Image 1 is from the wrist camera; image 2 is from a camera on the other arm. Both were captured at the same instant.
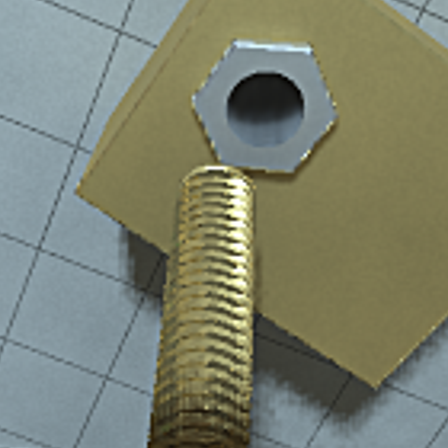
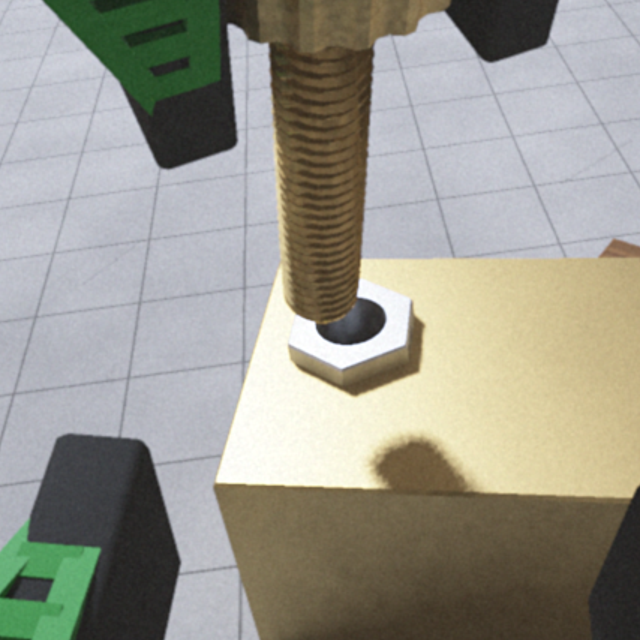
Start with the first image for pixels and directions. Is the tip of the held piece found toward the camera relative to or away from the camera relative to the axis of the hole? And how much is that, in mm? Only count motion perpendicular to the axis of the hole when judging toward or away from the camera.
Away, 6.4 mm

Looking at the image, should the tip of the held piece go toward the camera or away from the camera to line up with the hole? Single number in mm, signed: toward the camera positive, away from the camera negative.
6.4

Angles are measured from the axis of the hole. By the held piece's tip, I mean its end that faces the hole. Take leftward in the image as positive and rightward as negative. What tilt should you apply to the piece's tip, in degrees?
2°

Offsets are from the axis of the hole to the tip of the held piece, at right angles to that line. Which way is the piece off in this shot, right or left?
It's off to the left.

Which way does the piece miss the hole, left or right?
left

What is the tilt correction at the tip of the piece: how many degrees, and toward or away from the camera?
19° away from the camera

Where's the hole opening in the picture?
[265, 110]

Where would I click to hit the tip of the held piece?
[216, 193]

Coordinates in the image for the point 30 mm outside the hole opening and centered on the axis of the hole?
[275, 191]

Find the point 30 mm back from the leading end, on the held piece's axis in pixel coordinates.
[202, 390]

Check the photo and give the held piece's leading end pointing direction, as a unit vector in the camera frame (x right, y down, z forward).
[0.10, -0.71, 0.70]

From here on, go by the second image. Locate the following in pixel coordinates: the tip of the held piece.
[320, 291]

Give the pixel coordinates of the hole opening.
[350, 320]

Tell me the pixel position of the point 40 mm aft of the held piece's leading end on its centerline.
[321, 67]

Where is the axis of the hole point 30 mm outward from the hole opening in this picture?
[324, 143]

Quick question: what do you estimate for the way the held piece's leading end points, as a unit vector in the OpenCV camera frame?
[-0.02, 0.59, 0.81]

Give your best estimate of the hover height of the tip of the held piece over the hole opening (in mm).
13.3 mm

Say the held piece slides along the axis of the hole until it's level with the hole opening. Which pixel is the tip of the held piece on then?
[333, 365]

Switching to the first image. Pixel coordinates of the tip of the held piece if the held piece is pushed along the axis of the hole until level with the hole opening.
[218, 157]
